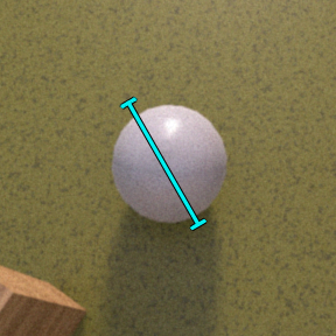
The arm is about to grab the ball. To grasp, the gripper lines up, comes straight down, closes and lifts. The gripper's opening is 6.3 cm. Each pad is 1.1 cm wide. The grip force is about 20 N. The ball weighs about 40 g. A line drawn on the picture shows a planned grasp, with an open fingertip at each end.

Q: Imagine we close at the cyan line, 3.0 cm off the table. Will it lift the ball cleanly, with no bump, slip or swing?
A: Yes
